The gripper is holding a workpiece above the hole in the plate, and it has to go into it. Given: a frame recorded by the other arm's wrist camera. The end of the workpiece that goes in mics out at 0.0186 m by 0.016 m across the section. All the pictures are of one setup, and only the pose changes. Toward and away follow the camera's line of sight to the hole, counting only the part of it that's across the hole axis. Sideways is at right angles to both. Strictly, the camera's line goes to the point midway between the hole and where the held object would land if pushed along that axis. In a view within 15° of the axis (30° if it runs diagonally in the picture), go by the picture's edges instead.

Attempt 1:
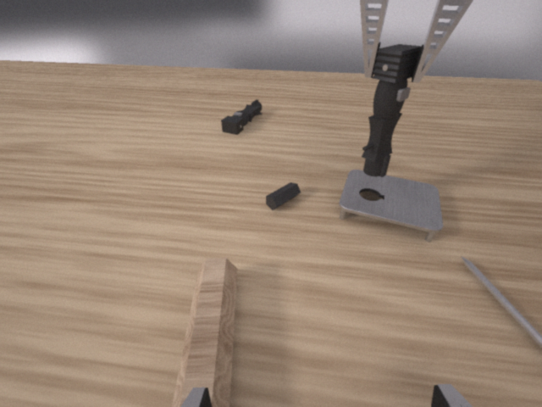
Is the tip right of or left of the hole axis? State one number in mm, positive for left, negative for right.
2.8
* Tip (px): [373, 171]
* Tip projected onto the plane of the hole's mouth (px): [367, 192]
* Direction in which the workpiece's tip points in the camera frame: [0.04, 0.79, 0.61]

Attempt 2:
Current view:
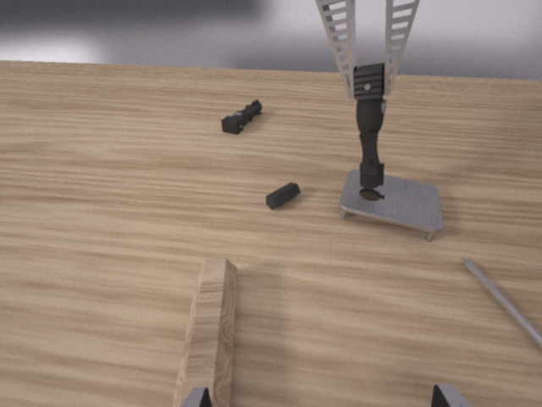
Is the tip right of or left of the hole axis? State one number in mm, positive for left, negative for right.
2.4
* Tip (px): [370, 184]
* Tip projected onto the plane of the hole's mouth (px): [367, 194]
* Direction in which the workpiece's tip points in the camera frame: [0.19, 0.83, 0.53]

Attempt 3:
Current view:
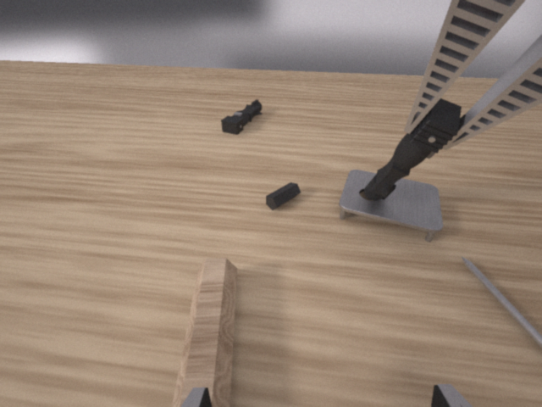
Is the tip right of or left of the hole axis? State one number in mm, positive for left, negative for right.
-1.7
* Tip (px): [372, 193]
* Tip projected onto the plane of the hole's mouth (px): [371, 196]
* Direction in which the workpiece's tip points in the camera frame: [-0.12, 0.46, 0.88]

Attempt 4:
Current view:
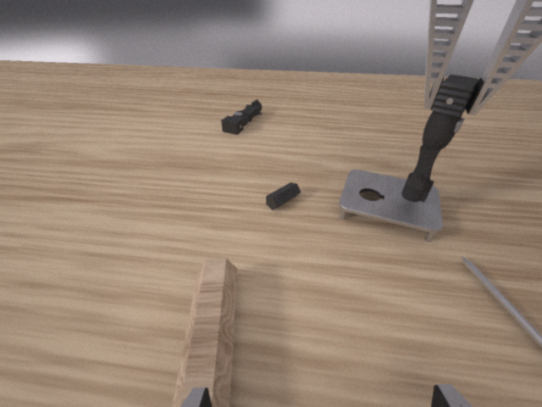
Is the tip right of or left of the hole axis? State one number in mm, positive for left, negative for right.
-31.0
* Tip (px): [411, 196]
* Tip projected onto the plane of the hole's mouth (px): [409, 201]
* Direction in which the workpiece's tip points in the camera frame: [-0.01, 0.77, 0.63]

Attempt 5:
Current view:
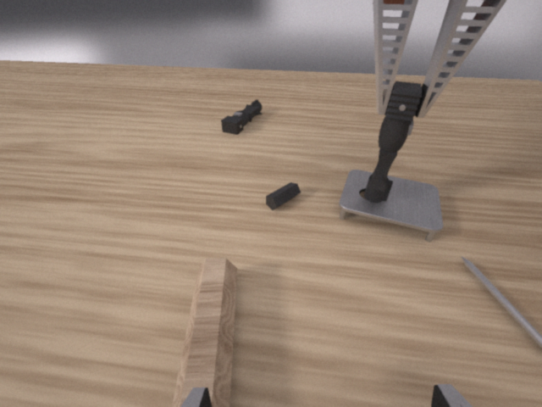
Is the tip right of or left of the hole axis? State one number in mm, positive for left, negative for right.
-3.4
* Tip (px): [373, 197]
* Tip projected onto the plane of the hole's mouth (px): [373, 197]
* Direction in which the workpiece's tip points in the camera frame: [-0.01, 0.78, 0.63]

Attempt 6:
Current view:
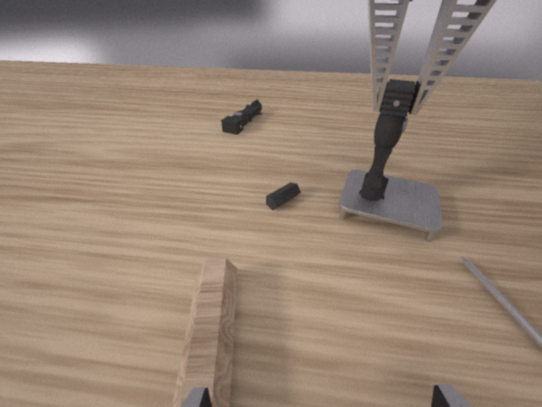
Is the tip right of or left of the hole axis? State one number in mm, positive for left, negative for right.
0.0
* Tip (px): [369, 195]
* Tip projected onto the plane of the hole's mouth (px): [369, 195]
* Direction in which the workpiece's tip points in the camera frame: [-0.01, 0.80, 0.60]

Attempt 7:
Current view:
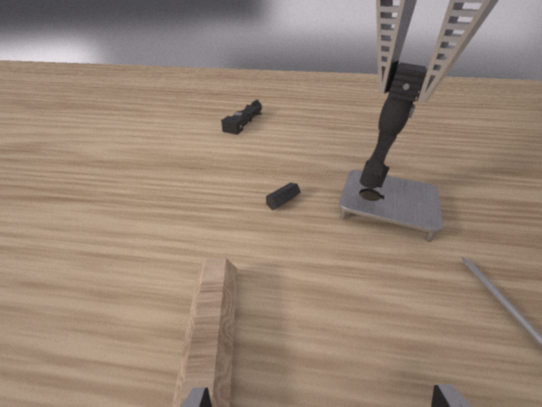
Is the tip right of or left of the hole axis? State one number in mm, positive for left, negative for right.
3.6
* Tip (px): [368, 183]
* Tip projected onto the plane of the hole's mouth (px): [365, 193]
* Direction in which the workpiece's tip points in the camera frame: [-0.09, 0.78, 0.61]

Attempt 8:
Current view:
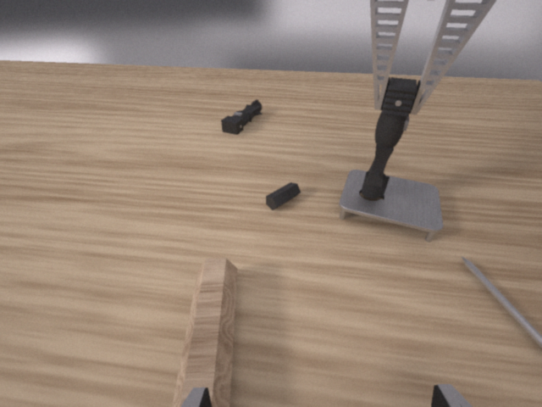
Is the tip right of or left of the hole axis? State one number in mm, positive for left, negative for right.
0.0
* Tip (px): [370, 193]
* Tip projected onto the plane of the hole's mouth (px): [370, 194]
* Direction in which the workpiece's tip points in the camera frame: [-0.01, 0.78, 0.63]
